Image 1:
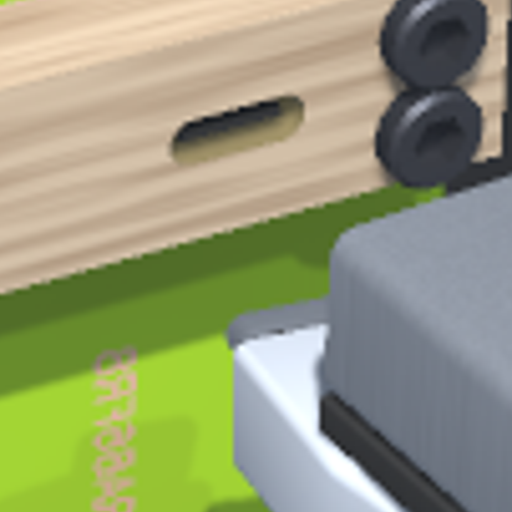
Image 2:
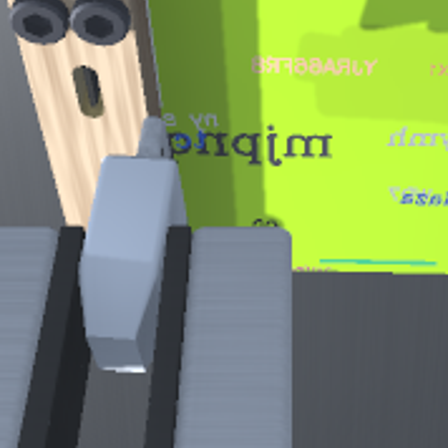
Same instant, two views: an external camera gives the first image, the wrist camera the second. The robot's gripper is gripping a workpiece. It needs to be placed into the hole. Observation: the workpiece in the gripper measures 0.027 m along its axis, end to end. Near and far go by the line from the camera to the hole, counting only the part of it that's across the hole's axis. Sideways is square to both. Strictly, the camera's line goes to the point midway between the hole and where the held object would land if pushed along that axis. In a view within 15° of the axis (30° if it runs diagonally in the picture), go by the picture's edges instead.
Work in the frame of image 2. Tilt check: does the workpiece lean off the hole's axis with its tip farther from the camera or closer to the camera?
Closer
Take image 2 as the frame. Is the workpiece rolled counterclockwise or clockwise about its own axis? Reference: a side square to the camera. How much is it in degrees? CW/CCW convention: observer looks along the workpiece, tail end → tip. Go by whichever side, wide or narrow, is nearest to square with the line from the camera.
12° counterclockwise
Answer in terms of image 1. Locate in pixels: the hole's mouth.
(237, 130)
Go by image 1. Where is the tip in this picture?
(292, 320)
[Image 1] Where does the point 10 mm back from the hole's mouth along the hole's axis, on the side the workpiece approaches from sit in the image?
(328, 214)
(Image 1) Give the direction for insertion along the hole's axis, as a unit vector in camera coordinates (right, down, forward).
[-0.45, -0.42, 0.79]
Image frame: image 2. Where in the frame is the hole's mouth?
(88, 92)
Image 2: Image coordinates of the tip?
(157, 136)
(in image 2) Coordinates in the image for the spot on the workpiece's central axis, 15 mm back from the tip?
(135, 251)
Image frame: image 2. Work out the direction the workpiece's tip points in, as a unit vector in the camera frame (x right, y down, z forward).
[0.08, -0.83, 0.54]
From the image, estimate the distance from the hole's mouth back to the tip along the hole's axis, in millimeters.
6.7
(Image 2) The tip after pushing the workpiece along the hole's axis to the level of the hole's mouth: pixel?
(163, 94)
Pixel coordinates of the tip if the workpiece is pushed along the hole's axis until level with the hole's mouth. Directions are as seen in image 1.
(233, 263)
